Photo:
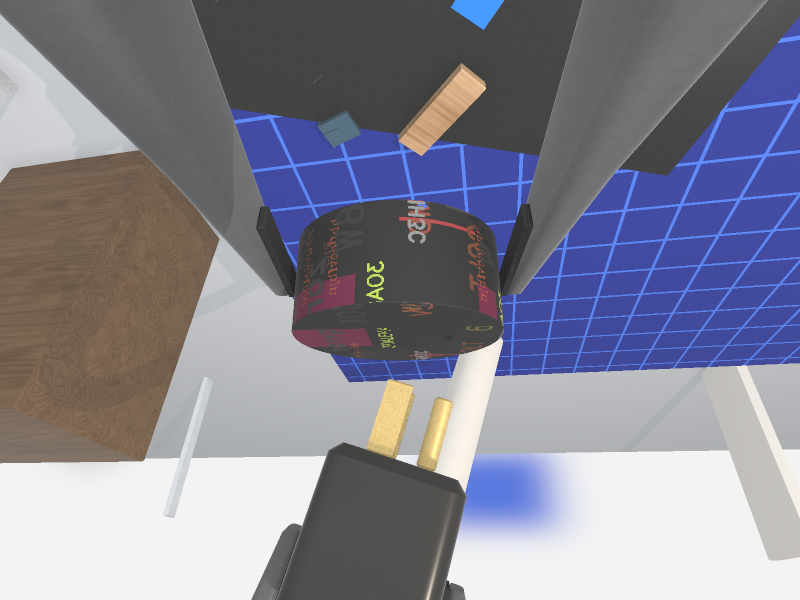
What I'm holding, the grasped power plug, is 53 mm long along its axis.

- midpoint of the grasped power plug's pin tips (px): [422, 392]
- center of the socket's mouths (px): [421, 338]
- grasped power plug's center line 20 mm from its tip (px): [398, 473]
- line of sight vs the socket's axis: 74.7 degrees
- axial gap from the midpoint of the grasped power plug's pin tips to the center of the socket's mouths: 14 mm
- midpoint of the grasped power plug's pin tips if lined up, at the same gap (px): [422, 392]
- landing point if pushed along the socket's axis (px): [421, 337]

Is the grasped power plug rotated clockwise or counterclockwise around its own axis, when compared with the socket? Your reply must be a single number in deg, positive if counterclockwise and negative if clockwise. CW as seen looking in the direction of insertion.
0.0

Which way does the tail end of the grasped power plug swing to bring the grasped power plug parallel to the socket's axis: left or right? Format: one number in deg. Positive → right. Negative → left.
17.6

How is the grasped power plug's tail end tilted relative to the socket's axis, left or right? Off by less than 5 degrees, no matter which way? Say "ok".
left

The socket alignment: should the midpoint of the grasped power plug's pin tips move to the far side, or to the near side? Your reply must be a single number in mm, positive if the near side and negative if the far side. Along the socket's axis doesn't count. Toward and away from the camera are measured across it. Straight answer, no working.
0

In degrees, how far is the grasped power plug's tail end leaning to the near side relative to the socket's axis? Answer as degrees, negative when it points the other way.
0.0
